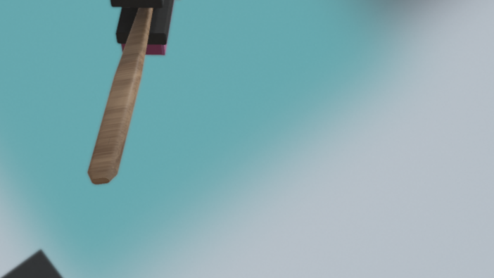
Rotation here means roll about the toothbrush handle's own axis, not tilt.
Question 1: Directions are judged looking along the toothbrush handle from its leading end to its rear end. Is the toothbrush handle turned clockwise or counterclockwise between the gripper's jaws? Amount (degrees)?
16° counterclockwise
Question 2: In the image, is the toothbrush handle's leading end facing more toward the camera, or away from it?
toward
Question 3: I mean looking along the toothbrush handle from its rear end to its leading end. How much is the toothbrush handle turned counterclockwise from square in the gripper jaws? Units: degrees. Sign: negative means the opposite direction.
-16
